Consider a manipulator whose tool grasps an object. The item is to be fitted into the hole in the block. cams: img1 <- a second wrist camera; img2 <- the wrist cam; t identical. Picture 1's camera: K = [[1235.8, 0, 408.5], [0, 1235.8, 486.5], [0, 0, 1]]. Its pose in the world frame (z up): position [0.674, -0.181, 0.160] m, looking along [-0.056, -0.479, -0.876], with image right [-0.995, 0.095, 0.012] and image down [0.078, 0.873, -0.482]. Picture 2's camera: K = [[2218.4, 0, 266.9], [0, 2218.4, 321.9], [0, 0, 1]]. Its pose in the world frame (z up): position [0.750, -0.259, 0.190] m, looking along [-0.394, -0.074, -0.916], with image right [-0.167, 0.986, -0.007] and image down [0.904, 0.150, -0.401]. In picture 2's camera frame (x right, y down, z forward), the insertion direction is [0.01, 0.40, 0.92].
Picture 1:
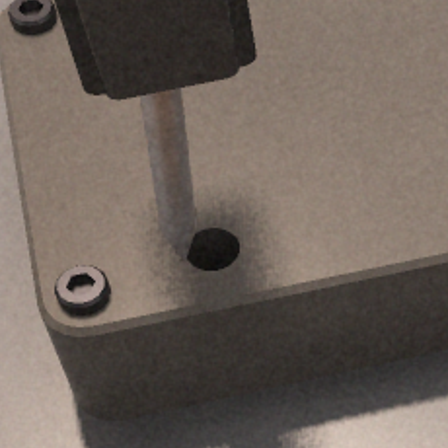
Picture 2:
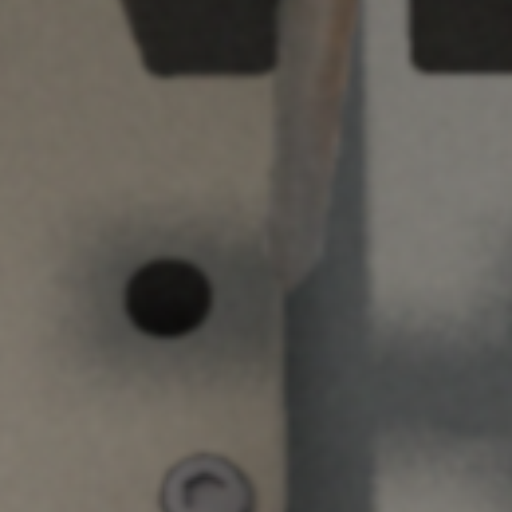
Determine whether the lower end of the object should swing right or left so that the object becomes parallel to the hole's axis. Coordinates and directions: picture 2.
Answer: Right
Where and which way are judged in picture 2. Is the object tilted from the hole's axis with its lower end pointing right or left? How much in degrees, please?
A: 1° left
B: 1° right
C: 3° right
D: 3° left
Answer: D
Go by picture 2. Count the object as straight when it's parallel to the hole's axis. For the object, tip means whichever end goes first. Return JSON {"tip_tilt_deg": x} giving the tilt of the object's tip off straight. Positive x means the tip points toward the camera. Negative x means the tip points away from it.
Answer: {"tip_tilt_deg": 3}
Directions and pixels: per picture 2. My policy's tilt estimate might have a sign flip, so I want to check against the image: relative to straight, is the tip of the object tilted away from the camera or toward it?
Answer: The tip is tilted toward the camera.
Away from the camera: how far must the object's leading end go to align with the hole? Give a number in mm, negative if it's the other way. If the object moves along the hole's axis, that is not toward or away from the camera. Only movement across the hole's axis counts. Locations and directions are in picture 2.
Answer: 4
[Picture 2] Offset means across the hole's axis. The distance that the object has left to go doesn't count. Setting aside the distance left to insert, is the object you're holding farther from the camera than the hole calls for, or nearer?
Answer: Nearer
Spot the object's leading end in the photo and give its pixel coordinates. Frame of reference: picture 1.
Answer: (183, 259)
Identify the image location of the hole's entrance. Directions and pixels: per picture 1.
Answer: (212, 249)
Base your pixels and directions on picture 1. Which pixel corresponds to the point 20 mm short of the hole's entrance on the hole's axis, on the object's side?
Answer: (187, 123)
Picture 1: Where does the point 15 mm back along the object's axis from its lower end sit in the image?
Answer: (170, 164)
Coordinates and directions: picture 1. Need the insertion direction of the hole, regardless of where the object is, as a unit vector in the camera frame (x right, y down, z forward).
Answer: [-0.01, 0.48, 0.88]
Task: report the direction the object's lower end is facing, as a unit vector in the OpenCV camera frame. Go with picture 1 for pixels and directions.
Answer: [-0.08, 0.45, 0.89]
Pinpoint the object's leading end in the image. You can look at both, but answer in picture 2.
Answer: (287, 288)
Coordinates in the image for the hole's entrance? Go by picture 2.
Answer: (168, 297)
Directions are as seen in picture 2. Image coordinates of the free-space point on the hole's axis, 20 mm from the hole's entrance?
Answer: (152, 168)
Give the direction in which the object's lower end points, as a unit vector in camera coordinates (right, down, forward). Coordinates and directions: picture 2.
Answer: [-0.05, 0.45, 0.89]
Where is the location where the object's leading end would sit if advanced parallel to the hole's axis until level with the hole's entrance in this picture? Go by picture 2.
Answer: (287, 343)
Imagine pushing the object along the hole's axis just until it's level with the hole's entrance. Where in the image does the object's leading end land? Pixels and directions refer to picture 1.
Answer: (195, 312)
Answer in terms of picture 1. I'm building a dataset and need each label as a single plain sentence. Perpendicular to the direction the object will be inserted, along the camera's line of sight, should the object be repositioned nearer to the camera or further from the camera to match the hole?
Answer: It should be repositioned further from the camera.
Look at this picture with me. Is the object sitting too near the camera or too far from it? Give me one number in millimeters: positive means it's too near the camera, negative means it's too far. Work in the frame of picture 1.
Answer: +9 mm
